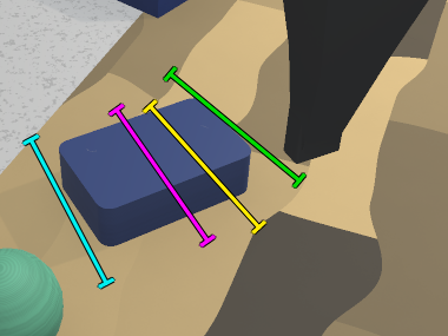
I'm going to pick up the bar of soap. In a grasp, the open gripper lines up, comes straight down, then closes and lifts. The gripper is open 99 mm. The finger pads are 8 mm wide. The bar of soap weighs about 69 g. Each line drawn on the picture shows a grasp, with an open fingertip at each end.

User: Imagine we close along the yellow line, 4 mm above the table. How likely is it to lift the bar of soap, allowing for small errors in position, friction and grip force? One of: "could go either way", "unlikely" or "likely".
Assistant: likely
